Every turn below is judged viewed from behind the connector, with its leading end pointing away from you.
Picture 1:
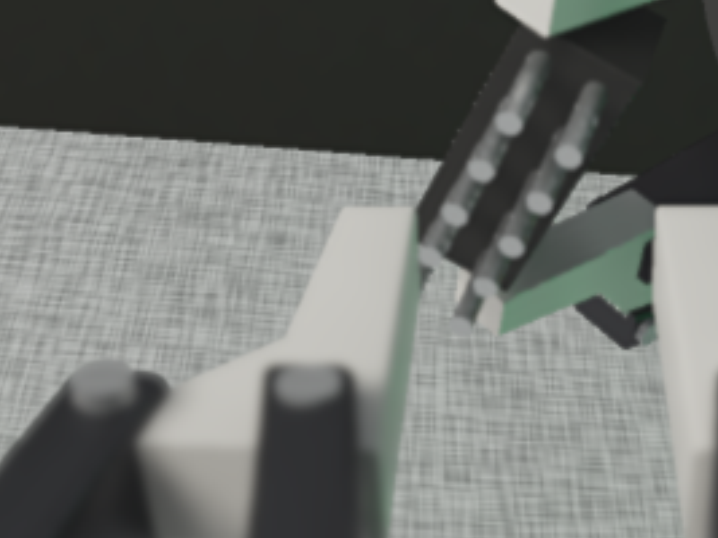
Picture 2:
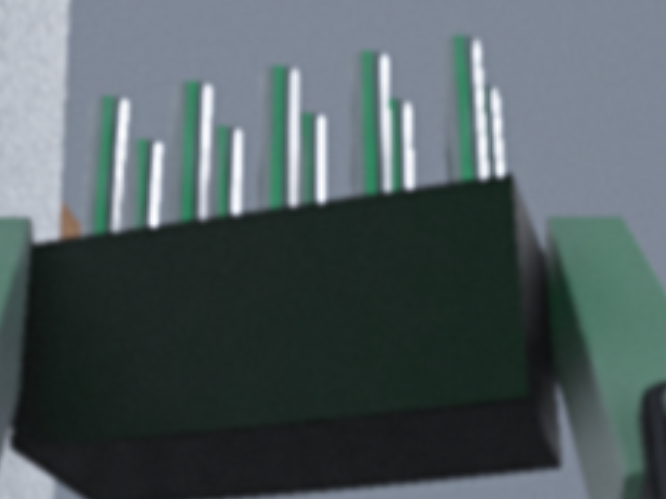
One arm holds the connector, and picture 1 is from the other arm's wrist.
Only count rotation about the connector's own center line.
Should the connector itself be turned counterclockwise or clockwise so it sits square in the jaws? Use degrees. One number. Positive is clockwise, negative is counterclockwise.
18

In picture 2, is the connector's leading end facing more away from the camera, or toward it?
Away

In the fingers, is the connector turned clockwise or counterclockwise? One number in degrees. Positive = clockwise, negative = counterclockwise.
-18
